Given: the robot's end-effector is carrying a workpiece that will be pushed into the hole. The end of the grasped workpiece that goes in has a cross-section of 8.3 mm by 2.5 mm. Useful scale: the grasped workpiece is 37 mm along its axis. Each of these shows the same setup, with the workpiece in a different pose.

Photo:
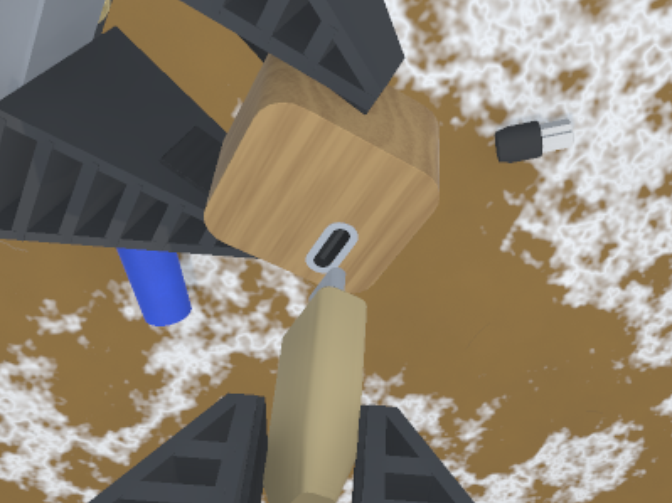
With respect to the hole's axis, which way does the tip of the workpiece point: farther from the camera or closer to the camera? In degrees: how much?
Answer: 0.2 degrees closer
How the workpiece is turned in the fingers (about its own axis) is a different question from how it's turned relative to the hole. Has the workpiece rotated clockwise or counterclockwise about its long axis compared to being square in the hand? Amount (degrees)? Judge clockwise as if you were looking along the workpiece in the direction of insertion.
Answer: 25.9 degrees clockwise
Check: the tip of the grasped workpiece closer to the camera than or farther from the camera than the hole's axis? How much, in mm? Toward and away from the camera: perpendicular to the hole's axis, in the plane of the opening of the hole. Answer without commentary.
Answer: 0.0 mm
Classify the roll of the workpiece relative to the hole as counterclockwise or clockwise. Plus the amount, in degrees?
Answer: 0.0 degrees
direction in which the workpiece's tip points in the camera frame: [0.02, -0.79, 0.61]

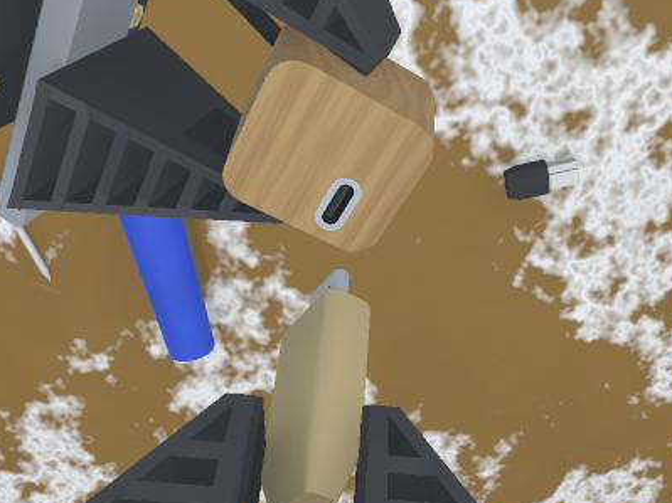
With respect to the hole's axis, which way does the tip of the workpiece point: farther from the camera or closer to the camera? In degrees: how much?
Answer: 4.8 degrees closer
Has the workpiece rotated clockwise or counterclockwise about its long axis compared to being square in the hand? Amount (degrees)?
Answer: 30.3 degrees clockwise
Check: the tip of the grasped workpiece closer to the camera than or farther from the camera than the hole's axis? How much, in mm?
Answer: 1.5 mm closer
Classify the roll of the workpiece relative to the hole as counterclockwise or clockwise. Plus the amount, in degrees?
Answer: 6.3 degrees clockwise
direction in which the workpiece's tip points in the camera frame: [0.03, -0.79, 0.61]

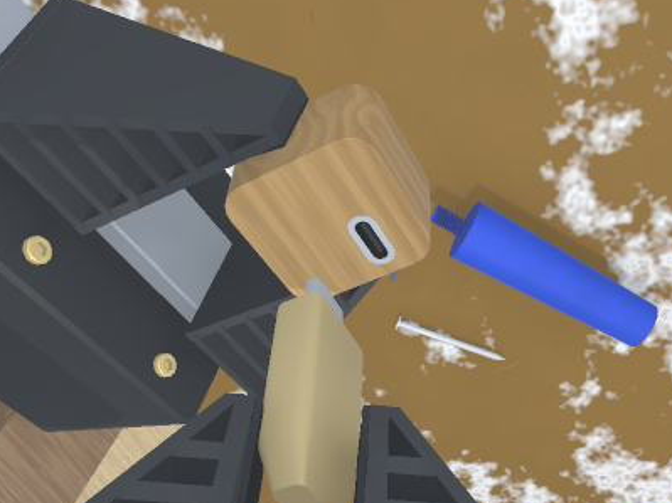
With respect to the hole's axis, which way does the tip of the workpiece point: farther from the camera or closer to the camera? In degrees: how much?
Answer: 2.6 degrees farther
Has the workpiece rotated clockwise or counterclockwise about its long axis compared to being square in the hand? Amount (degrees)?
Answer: 30.9 degrees counterclockwise
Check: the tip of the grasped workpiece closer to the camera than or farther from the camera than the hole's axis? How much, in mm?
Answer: 4.9 mm closer
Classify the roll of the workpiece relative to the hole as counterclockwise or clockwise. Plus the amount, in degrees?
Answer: 2.9 degrees clockwise
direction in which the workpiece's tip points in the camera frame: [0.00, -0.73, 0.68]
